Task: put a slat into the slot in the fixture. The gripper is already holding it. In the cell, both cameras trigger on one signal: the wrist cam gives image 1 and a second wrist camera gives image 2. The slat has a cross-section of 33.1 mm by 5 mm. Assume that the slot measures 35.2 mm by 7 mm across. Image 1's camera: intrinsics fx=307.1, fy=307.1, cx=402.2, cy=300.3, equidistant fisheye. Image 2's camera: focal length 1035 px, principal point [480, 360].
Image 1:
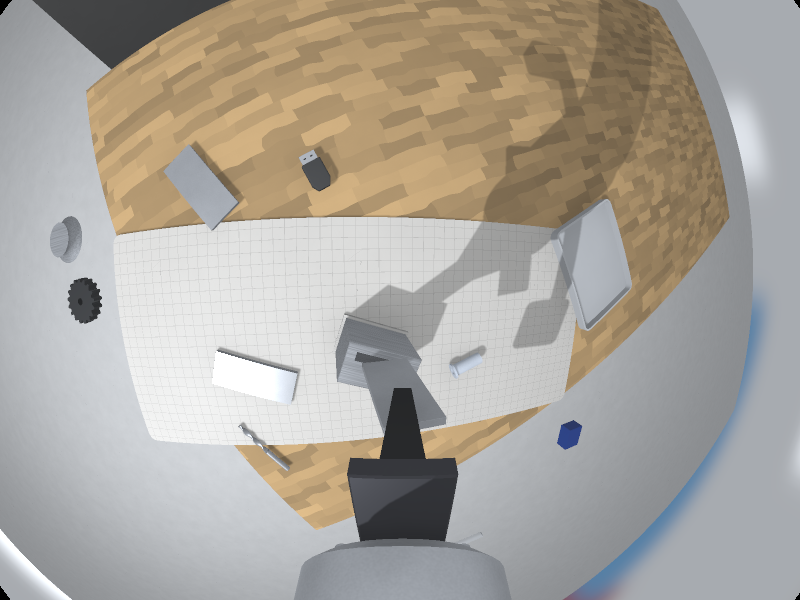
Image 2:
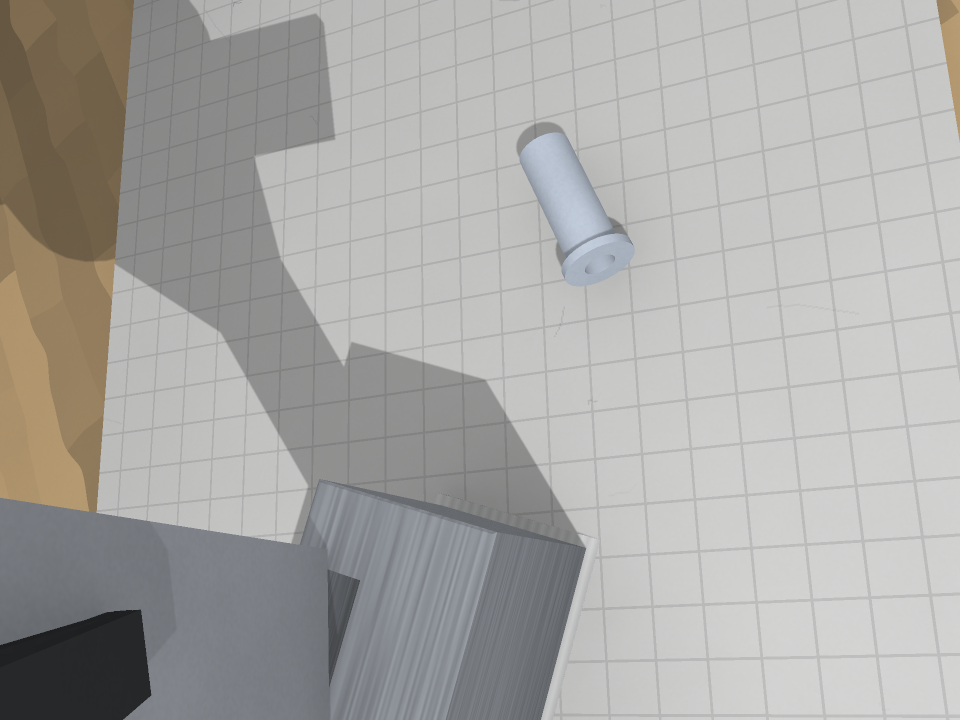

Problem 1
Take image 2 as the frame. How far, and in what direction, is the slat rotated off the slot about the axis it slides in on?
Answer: 21 degrees counterclockwise
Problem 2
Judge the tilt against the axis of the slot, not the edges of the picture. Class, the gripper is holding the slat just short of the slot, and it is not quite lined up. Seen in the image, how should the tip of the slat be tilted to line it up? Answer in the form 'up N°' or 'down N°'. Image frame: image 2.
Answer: up 2°
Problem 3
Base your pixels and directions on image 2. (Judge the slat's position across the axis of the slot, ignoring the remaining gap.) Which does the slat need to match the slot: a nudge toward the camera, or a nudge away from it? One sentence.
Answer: It needs a nudge away from the camera.
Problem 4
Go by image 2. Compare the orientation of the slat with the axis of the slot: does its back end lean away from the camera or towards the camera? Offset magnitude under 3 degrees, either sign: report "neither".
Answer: neither
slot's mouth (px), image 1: [378, 362]
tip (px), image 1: [384, 363]
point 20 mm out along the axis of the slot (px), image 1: [383, 375]
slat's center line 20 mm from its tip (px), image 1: [390, 376]
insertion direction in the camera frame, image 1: [-0.22, -0.25, 0.94]
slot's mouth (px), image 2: [311, 680]
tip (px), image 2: [315, 653]
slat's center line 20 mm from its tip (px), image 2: [244, 655]
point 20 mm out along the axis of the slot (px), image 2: [241, 690]
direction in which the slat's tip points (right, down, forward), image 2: [0.38, 0.24, 0.89]
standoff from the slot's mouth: 0.8 mm
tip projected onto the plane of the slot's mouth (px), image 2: [318, 653]
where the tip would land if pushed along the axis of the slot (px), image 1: [384, 363]
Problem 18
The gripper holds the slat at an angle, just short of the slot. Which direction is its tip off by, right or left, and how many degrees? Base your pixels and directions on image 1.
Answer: Left, 2 degrees
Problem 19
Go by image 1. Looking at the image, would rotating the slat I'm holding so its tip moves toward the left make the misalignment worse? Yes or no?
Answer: Yes
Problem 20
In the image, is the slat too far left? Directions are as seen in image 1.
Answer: No
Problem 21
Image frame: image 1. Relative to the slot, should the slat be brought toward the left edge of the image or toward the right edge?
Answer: It should be brought toward the left edge.
